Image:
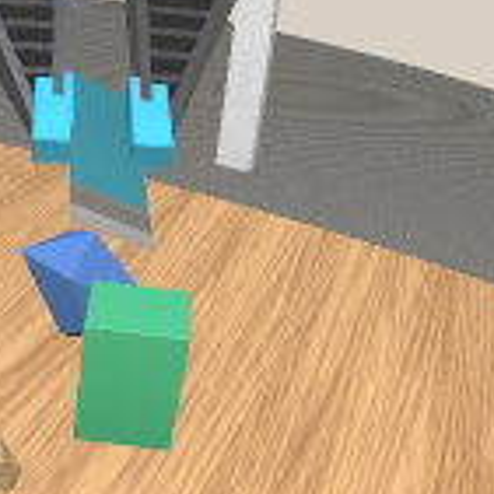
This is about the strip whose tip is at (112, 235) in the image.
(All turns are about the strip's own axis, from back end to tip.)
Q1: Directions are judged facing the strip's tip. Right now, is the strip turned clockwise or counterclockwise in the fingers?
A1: Clockwise
